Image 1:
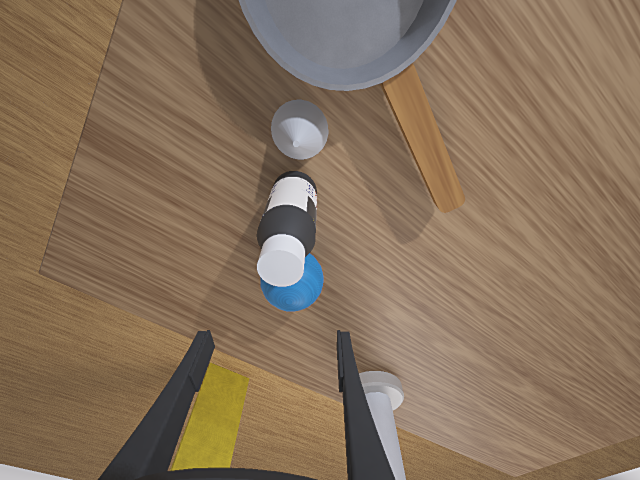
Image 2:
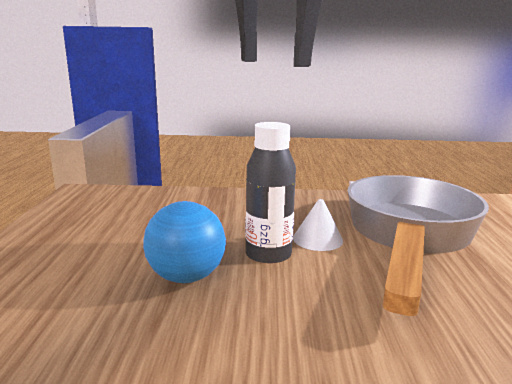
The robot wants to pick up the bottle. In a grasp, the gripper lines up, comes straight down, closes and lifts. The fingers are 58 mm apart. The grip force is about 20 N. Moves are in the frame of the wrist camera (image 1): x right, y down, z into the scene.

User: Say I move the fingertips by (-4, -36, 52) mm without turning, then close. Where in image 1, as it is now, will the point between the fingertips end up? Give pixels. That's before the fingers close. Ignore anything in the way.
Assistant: (281, 255)

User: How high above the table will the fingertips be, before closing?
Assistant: 98 mm

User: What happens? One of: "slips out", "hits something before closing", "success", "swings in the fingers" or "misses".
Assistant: success

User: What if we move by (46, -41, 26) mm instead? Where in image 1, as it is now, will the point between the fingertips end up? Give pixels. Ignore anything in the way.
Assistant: (365, 248)

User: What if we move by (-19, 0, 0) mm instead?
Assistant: (234, 338)

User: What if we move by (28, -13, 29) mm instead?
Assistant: (332, 297)

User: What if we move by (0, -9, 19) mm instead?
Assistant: (280, 309)
